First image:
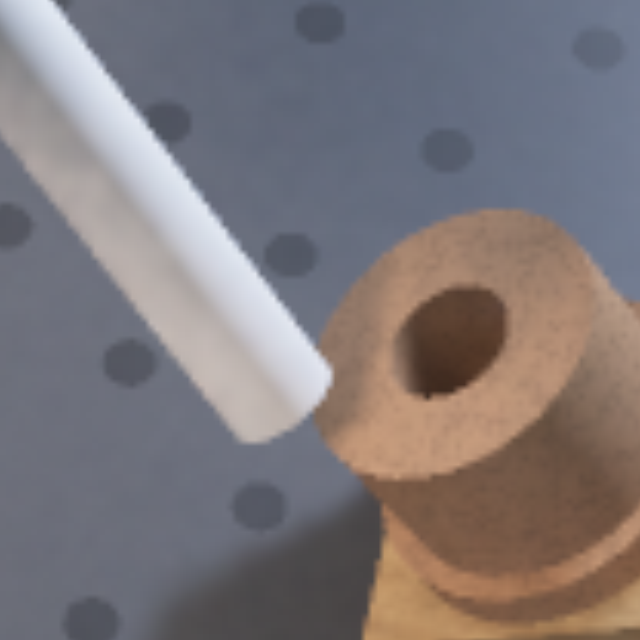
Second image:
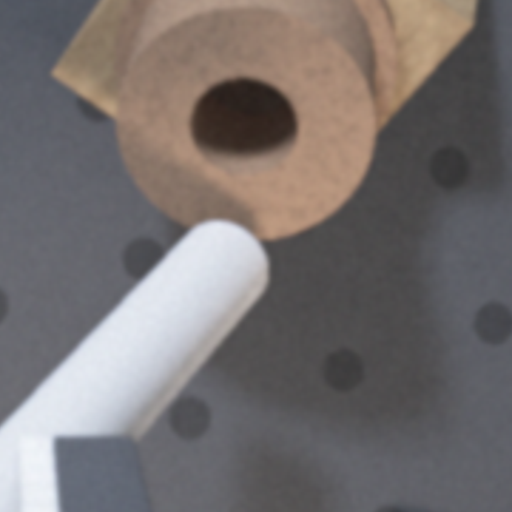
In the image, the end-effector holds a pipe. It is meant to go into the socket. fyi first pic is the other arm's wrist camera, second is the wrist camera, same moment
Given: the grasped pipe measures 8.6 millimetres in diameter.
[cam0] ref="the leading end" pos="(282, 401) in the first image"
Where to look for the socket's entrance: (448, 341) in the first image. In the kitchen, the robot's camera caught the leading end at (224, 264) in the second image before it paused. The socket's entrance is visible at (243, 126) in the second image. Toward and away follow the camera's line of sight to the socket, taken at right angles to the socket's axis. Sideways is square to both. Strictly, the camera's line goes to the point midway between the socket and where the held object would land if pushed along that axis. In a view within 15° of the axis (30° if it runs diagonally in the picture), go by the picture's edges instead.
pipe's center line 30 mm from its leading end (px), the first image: (53, 104)
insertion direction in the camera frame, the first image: [0.56, 0.48, 0.67]
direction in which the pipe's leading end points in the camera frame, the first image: [0.58, 0.67, 0.45]
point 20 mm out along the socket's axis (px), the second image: (228, 224)
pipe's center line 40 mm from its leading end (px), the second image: (38, 470)
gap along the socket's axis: 4.0 mm
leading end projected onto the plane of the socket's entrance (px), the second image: (227, 244)
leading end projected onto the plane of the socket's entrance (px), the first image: (308, 428)

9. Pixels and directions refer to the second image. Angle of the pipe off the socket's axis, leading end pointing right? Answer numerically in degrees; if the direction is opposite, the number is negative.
17

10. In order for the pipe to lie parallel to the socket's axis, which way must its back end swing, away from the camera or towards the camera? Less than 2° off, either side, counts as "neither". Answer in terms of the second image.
neither

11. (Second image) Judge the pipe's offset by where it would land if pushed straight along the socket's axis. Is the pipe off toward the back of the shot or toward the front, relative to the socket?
Toward the back

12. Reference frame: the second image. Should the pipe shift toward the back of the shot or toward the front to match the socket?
Toward the front
